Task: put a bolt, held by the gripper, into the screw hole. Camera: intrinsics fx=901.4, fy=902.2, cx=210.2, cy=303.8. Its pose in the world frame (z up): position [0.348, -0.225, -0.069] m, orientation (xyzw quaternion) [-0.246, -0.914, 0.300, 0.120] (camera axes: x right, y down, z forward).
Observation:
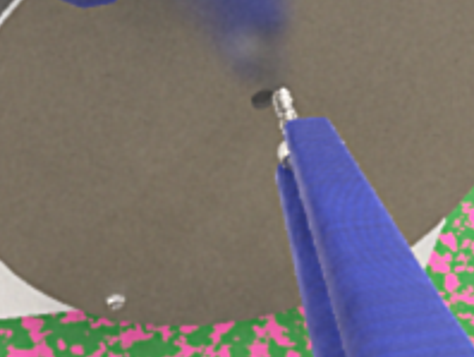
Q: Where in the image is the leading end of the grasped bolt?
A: [281, 96]
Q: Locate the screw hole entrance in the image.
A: [263, 99]
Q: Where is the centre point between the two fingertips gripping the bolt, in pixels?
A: [299, 144]
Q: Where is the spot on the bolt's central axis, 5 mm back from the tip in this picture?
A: [285, 112]
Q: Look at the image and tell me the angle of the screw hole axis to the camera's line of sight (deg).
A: 43
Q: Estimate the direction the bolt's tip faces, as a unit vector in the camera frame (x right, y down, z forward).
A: [-0.15, -0.81, 0.57]
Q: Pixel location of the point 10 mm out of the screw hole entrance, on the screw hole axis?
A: [274, 130]
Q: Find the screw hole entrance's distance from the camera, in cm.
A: 20.1 cm
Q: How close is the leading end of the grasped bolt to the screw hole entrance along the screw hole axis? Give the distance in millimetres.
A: 0 mm
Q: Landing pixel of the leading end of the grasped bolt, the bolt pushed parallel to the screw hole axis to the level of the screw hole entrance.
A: [280, 95]
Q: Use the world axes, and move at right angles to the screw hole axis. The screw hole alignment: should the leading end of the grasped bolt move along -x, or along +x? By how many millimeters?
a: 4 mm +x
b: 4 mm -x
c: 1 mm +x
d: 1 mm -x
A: a
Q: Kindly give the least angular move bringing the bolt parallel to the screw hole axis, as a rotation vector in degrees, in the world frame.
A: [1, 0, 3]
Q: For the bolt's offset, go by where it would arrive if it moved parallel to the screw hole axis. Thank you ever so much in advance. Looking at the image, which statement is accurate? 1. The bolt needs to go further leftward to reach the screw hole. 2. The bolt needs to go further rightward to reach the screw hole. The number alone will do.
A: 1
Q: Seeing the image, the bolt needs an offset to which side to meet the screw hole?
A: The left
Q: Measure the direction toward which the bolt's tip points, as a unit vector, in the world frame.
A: [-0.39, -0.92, 0.03]
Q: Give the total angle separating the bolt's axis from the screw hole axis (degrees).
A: 3
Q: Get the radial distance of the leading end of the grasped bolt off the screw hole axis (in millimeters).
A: 4
